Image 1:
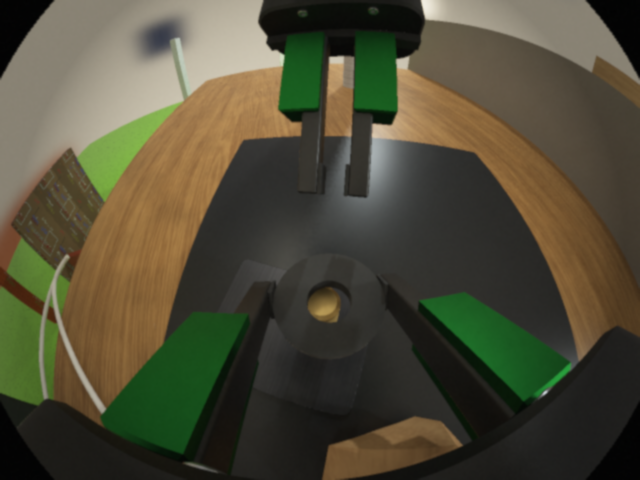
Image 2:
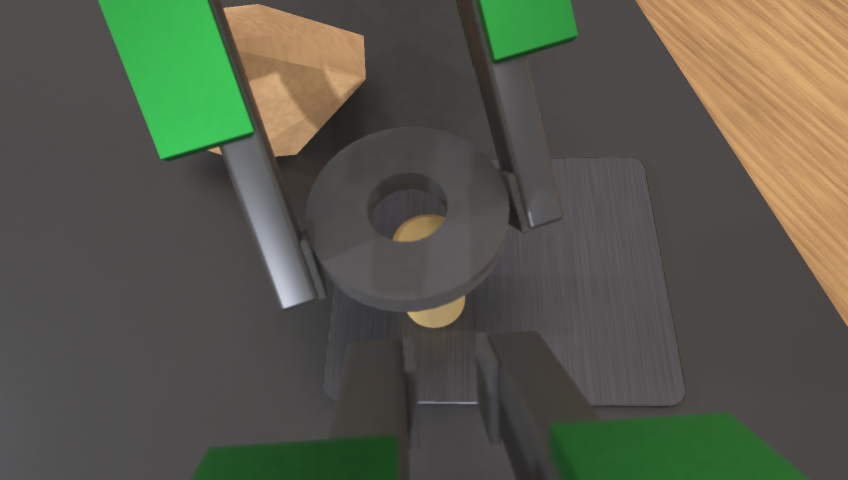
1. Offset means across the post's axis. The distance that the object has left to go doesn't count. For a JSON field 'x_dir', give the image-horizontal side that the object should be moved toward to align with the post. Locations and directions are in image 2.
right
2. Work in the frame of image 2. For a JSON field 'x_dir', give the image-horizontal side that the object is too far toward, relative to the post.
left
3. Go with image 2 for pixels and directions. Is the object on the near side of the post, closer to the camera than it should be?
No
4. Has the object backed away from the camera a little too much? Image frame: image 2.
Yes
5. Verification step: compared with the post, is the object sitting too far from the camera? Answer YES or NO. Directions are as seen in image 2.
YES
